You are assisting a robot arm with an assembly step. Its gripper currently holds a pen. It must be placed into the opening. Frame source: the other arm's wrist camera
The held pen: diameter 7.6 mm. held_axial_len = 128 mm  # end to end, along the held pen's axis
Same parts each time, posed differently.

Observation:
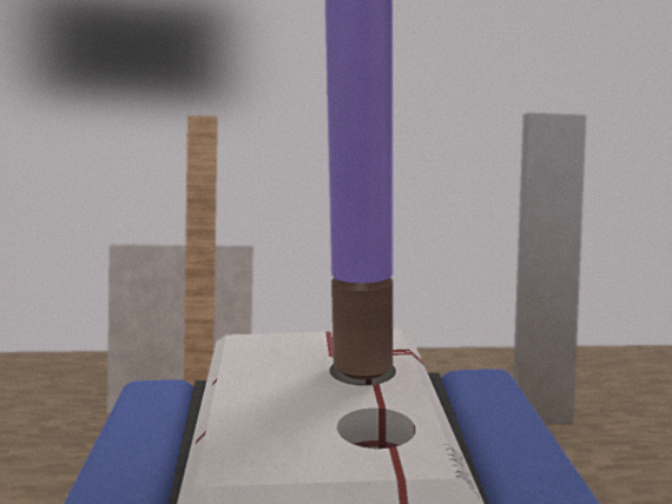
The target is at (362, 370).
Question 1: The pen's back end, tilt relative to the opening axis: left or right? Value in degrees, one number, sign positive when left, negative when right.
0
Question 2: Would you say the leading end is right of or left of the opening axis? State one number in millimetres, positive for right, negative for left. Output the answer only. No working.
0
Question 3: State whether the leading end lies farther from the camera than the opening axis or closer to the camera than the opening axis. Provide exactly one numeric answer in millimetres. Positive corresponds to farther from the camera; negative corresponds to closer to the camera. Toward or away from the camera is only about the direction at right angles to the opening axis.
0
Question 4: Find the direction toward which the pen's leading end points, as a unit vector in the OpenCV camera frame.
[0.03, 0.97, 0.23]

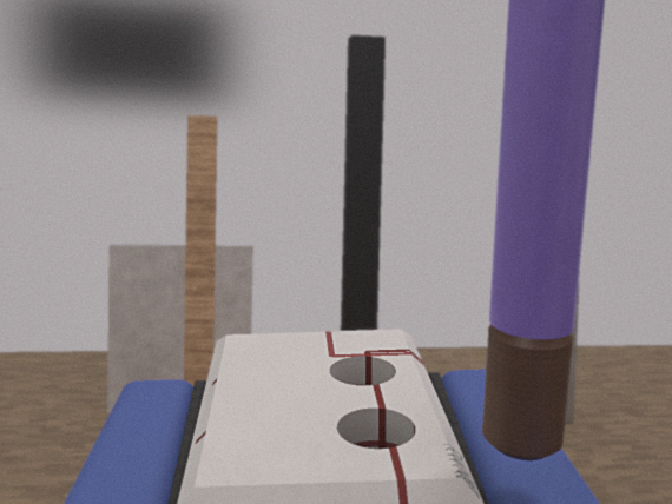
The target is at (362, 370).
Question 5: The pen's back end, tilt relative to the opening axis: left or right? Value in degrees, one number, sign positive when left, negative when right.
-1
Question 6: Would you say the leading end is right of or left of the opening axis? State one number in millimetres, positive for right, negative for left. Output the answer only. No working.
17
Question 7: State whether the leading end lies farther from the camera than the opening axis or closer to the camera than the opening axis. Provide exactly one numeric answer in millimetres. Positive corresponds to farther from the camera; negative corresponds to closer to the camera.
-17
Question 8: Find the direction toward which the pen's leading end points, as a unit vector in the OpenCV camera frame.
[0.01, 0.97, 0.25]

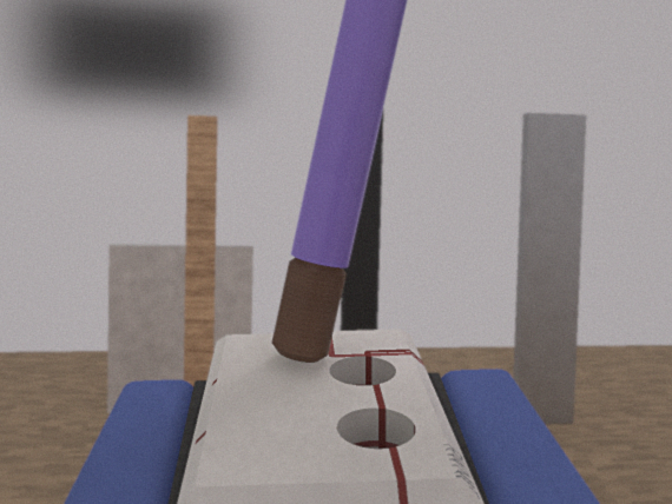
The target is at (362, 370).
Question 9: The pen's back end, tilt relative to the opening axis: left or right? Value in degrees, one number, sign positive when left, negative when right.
-14
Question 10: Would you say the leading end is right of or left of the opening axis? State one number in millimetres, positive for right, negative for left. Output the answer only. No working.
-8
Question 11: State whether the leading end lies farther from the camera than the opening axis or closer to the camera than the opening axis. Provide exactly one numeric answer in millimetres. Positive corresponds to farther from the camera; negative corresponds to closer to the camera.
3
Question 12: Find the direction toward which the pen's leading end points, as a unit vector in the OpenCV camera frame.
[-0.21, 0.97, 0.09]

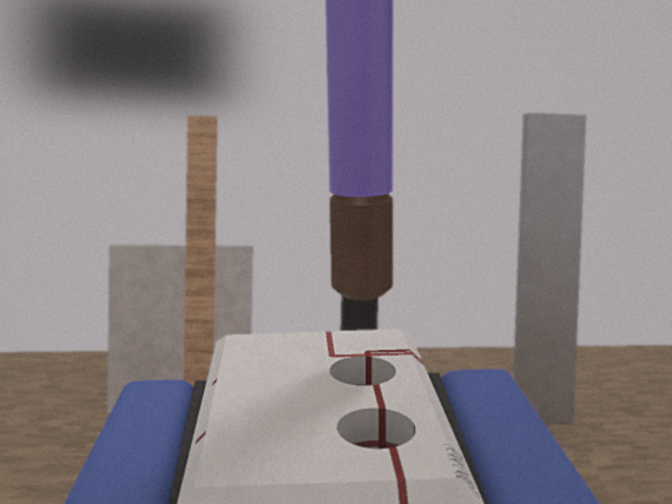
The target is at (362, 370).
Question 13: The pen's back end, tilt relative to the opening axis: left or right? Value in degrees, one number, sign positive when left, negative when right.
0
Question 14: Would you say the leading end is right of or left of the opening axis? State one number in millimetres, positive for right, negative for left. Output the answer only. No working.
0
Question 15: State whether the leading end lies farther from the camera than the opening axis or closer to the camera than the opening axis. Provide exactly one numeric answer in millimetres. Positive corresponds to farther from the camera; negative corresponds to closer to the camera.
0
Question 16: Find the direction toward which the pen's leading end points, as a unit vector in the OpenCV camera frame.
[0.03, 0.97, 0.24]

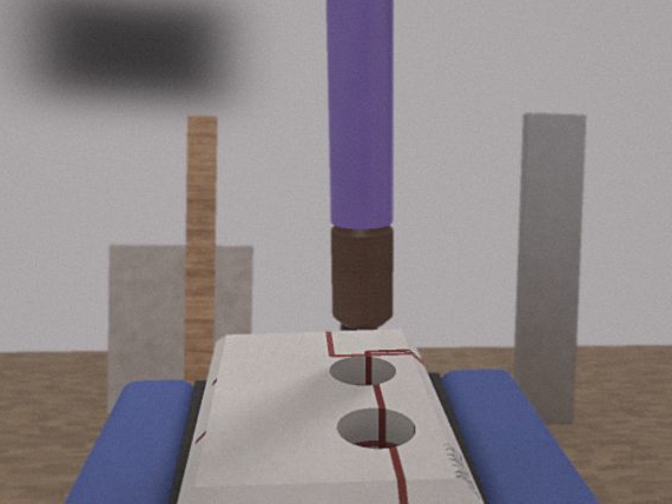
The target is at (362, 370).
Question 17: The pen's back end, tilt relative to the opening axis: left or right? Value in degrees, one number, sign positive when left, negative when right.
0
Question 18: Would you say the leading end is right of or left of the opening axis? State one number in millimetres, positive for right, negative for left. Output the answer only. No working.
0
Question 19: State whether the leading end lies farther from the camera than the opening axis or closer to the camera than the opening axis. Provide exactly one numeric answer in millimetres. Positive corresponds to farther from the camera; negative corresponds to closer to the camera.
0
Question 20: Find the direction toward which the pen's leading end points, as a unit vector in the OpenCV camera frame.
[0.03, 0.97, 0.24]

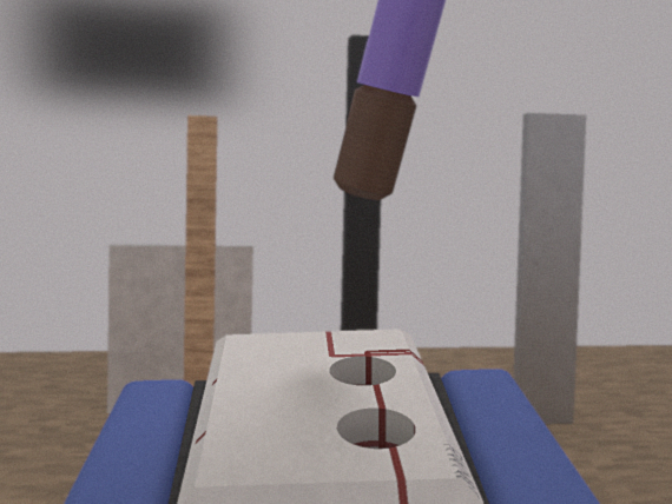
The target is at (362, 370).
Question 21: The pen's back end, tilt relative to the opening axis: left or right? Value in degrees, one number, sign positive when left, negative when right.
-15
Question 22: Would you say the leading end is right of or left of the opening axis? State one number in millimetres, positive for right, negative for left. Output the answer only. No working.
0
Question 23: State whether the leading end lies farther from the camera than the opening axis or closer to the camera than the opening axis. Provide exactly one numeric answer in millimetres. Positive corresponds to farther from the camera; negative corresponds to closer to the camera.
2
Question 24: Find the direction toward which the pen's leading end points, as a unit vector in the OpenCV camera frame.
[-0.23, 0.95, 0.23]

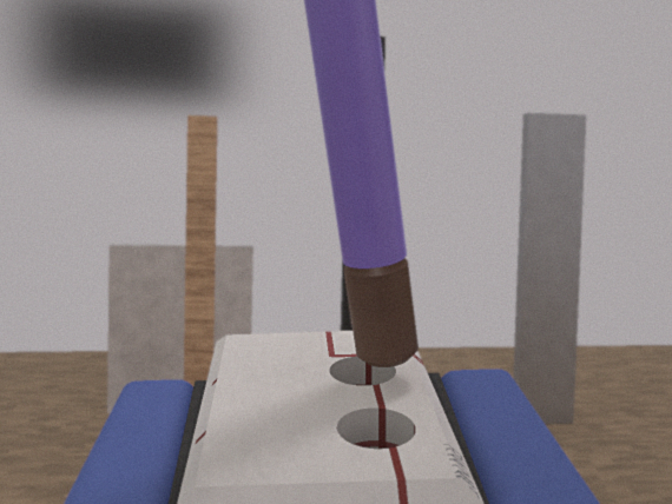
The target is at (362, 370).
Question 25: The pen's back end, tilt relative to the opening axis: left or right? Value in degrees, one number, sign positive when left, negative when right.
7
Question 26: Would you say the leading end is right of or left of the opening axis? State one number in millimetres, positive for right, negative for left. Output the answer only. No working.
3
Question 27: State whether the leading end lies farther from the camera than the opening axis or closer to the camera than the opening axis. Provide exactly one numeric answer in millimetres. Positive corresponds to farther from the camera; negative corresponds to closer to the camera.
-3
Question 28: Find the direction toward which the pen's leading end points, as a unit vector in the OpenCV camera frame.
[0.16, 0.96, 0.25]

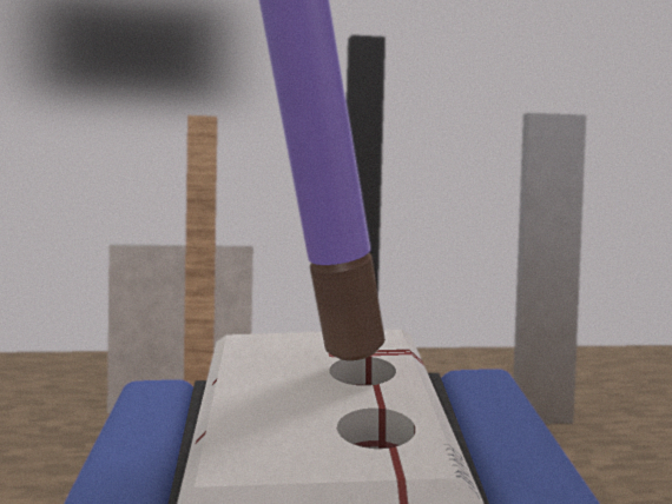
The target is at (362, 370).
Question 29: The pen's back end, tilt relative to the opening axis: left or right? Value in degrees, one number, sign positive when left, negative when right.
9
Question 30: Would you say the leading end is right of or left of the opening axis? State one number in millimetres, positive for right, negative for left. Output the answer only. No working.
-1
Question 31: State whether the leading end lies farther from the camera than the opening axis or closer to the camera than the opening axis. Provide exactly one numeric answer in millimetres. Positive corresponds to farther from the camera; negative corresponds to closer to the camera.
-1
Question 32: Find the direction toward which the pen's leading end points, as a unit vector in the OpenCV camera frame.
[0.18, 0.95, 0.26]
